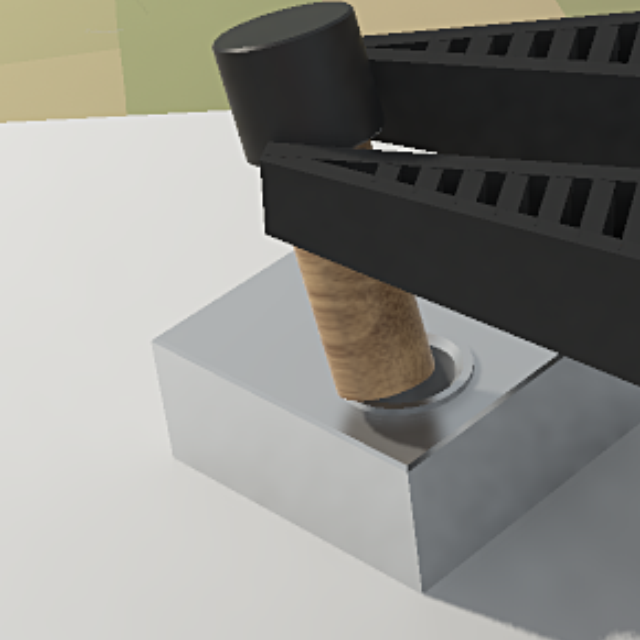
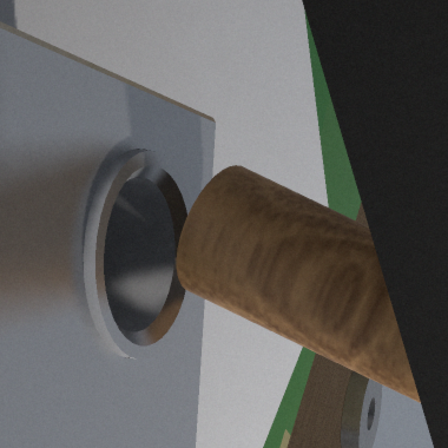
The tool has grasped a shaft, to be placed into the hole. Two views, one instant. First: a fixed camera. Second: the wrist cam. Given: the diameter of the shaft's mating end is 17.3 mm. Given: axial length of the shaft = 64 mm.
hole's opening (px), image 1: (403, 366)
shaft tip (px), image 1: (385, 378)
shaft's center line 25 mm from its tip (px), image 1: (346, 243)
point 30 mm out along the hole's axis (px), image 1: (386, 222)
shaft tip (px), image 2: (217, 230)
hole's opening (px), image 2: (151, 257)
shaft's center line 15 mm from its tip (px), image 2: (323, 281)
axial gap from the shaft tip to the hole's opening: 4.3 mm
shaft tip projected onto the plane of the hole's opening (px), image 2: (184, 225)
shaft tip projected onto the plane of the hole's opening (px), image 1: (388, 398)
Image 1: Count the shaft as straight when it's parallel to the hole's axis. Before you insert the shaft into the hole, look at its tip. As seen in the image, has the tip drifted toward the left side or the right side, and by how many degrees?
The right side, 9 degrees
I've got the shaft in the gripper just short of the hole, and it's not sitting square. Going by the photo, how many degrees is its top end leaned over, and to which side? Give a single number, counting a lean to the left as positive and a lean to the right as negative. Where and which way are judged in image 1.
9°
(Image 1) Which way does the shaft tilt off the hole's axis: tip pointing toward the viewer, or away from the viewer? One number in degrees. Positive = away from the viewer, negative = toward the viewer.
-15
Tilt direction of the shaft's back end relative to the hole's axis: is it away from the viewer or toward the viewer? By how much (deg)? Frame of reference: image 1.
away, 15°
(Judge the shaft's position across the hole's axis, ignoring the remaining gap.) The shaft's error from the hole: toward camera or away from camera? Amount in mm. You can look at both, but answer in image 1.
Toward camera, 8.6 mm.
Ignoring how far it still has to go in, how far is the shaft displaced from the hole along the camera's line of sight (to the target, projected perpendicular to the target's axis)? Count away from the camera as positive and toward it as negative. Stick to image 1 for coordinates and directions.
-8.6 mm
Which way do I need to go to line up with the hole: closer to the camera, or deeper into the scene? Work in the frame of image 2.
Closer to the camera.
